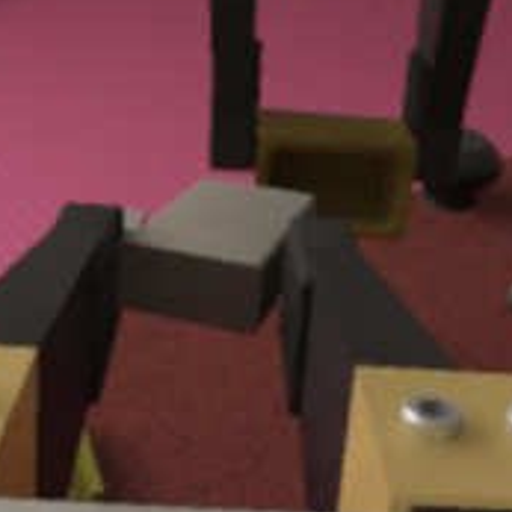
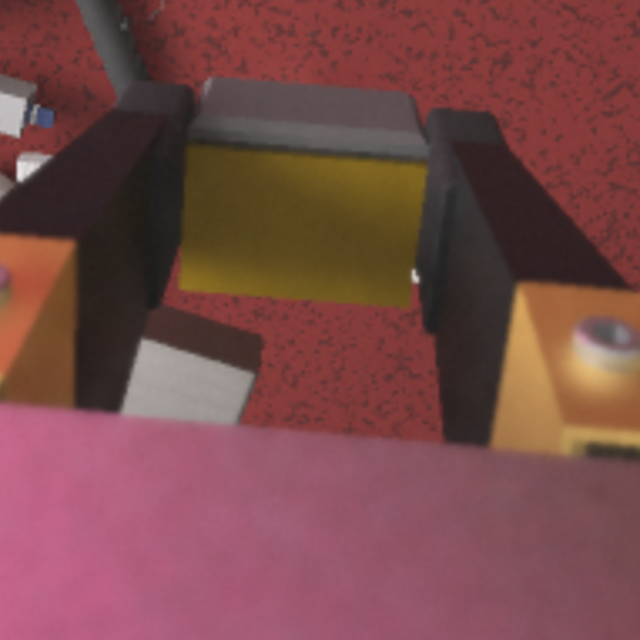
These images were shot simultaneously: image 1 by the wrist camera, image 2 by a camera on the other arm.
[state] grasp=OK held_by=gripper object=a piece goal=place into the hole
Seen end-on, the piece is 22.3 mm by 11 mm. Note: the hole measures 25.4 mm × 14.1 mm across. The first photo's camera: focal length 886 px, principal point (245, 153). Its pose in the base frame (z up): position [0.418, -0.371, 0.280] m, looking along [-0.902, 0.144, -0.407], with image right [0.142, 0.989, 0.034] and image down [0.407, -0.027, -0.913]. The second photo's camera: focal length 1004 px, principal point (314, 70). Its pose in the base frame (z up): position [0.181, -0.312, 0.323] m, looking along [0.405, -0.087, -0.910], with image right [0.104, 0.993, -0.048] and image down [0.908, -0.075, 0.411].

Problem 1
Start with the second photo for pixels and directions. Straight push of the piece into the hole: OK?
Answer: No. Tilt the piece's back end 15° right, pivoting on its tip. Move the piece 14.6 mm right and 2.3 mm towards the camera. Then slide it straight in.
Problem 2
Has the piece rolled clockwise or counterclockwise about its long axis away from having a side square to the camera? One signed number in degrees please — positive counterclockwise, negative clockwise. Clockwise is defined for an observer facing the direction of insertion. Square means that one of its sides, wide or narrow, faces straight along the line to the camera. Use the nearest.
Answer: -4
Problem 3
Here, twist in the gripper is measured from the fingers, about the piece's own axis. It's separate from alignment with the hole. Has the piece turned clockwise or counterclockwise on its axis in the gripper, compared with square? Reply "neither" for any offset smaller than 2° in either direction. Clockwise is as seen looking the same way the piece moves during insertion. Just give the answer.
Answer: neither
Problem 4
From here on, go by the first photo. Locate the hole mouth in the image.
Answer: (332, 189)
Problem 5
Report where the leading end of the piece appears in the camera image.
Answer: (256, 214)
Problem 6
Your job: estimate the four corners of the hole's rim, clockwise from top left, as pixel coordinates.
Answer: (271, 149), (401, 160), (392, 227), (265, 217)
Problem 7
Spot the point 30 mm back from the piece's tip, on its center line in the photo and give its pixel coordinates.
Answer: (201, 272)
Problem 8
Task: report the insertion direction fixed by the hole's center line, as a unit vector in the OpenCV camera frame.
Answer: [0.04, -0.27, 0.96]
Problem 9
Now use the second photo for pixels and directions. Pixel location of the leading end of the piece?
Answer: (191, 332)
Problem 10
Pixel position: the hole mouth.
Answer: (296, 264)
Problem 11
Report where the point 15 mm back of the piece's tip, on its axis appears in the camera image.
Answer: (161, 414)
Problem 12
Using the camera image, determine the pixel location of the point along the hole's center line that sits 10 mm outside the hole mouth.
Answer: (290, 325)
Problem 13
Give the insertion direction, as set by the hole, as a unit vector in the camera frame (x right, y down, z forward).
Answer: [0.09, -0.96, -0.28]
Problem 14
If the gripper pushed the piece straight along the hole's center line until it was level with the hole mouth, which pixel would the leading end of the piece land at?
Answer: (196, 250)
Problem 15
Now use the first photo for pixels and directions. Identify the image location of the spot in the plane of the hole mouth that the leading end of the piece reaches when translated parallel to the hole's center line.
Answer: (257, 191)
